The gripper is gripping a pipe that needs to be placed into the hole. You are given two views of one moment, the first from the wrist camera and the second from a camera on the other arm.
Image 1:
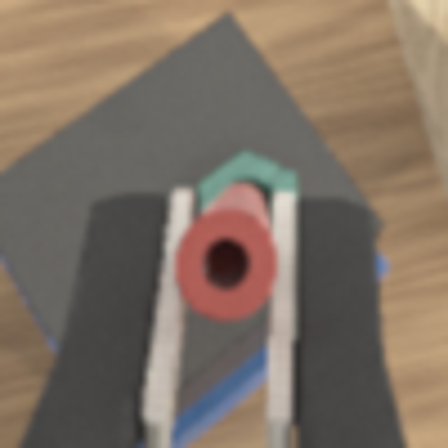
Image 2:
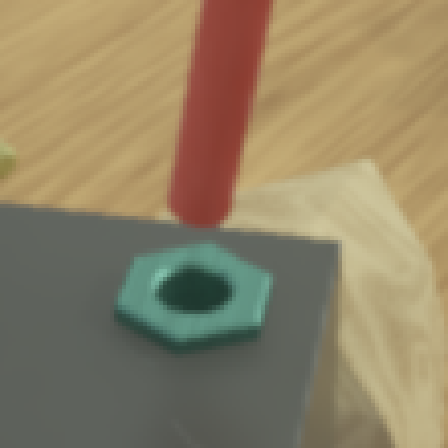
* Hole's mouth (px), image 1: (249, 207)
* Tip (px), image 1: (240, 208)
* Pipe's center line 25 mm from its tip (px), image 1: (239, 213)
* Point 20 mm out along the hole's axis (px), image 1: (248, 182)
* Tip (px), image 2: (199, 205)
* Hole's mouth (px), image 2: (193, 287)
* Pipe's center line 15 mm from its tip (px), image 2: (219, 95)
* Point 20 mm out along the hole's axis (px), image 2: (192, 132)
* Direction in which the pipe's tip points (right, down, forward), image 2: [-0.10, 0.82, 0.57]
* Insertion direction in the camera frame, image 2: [0.04, 0.90, 0.44]
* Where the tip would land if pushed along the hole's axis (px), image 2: (199, 300)
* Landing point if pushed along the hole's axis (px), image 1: (241, 222)

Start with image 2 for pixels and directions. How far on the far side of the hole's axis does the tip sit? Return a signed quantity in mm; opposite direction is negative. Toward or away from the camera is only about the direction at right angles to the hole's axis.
-2.4

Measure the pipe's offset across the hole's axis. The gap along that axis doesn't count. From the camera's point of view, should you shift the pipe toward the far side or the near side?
The far side

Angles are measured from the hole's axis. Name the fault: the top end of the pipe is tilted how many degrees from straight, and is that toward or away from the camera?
8 degrees toward the camera

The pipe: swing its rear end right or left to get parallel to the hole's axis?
Left

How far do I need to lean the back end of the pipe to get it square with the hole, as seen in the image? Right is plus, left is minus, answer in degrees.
-8°
